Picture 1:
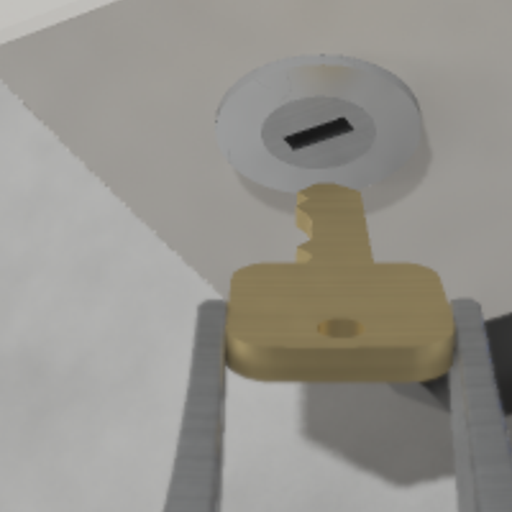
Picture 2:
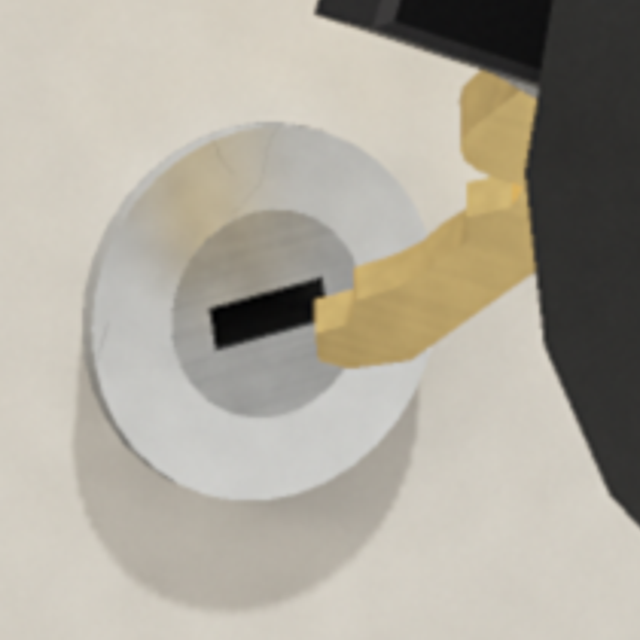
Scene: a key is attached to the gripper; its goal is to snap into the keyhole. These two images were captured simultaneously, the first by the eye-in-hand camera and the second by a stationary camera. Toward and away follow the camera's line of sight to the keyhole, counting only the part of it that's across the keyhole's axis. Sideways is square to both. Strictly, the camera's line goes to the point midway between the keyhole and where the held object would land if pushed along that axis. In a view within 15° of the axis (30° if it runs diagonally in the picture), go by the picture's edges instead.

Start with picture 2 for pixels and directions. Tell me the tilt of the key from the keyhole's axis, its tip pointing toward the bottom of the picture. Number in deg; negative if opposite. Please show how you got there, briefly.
Tip at (333, 348)
20 mm back along its center line: (512, 217)
If it were straight, that would be at (484, 407)
The difference has a component of 189.0 px toward the top of the picture
At about 16.97 px/mm, that's 189.0 / 16.97 = 11.1 mm
Its rear end leans asin(11.1 / 20) = 34° that way, so its tip points toward the bottom of the picture
Final answer: 34
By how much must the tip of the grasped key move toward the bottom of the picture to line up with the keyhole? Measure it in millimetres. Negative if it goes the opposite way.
-0.5
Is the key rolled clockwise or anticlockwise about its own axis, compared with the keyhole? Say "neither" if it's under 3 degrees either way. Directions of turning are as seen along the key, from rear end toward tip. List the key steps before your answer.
Across its tip, its midline runs from (333, 365) to (333, 331)
Matched to the keyhole, that would run from (341, 365) to (326, 331)
So it's rolled about 29° clockwise
Final answer: Clockwise
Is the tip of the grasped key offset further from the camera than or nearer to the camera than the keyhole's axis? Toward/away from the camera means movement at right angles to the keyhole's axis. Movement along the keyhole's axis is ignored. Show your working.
Picture 2: tip at (333, 348), keyhole at (269, 313)
Picture 1: tip at (325, 193), keyhole at (318, 133)
Let g be the gap along the axis, d the offset away from picture 2's camera, and s the offset downward in picture 2
s ≈ 0.5 mm
In picture 2 it looks 4.6 mm out along the axis: 0.46 g + 0.89 d = 4.6
In picture 1 it looks 7.0 mm out along the axis: 0.77 g + 0.08 d + 0.64 s = 7.0
Solving: g = 8.6 mm, d = 0.7 mm
Final answer: Further
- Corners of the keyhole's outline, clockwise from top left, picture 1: (282, 137), (344, 116), (355, 130), (293, 150)
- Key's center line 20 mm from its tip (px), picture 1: (331, 256)
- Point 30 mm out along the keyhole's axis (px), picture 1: (322, 349)
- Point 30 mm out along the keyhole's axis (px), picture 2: (489, 399)
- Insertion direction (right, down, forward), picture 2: [-0.53, -0.09, 0.84]
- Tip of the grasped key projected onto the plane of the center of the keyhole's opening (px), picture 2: (275, 325)
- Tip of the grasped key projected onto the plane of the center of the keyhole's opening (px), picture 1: (324, 137)
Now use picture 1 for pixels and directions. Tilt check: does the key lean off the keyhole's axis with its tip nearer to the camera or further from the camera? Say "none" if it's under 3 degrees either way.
Further
